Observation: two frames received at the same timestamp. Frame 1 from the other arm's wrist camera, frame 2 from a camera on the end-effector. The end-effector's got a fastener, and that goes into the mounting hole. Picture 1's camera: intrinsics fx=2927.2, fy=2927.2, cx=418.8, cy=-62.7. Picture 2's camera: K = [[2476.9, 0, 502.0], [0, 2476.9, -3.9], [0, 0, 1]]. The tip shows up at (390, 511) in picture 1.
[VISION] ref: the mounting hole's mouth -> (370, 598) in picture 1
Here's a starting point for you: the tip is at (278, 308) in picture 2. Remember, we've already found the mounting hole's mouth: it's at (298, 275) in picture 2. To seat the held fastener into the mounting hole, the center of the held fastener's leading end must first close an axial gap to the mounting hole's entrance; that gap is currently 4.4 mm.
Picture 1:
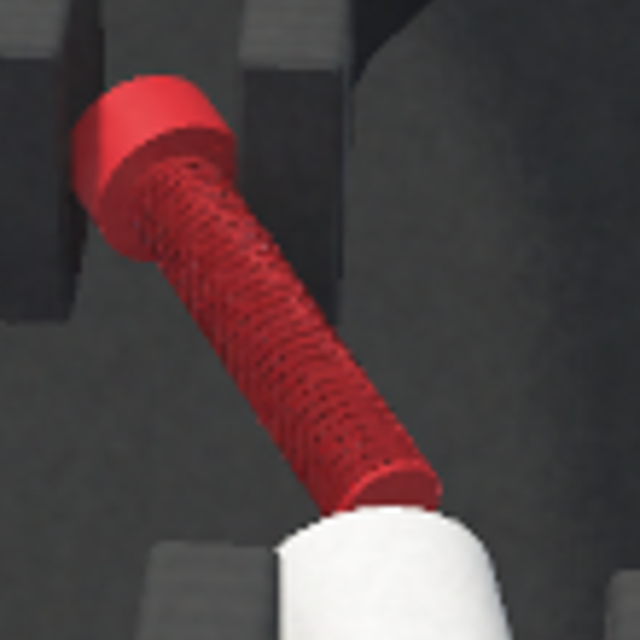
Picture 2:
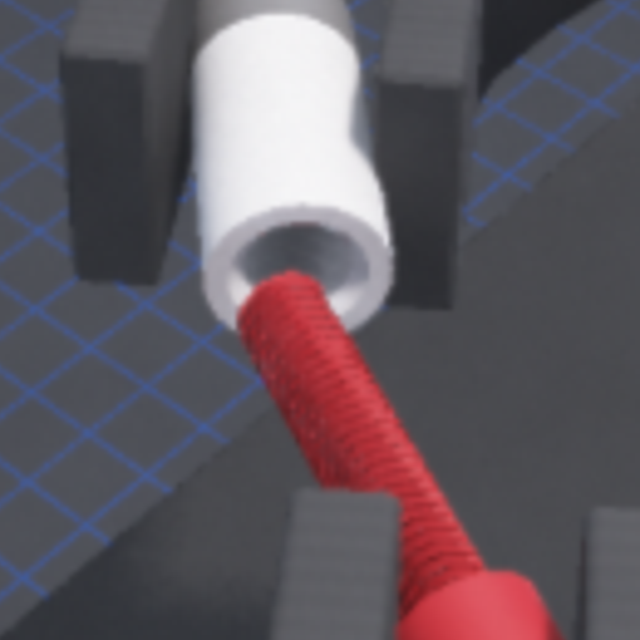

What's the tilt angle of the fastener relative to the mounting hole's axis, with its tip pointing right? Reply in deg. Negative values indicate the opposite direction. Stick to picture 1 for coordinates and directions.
17
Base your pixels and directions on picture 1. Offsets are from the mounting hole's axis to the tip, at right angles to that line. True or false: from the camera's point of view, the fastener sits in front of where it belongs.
True
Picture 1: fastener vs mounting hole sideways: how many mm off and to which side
1.8 mm, right
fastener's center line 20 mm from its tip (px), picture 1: (230, 275)
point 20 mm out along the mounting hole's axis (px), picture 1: (313, 324)
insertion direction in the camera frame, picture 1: [0.17, 0.56, -0.81]
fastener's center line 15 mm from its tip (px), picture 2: (370, 473)
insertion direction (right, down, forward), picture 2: [-0.15, -0.57, 0.81]
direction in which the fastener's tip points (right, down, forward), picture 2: [-0.42, -0.55, 0.72]
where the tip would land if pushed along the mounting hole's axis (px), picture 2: (273, 262)
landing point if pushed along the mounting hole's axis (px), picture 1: (405, 576)
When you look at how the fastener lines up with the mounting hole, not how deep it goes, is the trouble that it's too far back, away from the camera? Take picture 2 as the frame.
No
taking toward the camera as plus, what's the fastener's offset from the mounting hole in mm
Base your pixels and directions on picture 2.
+1.4 mm
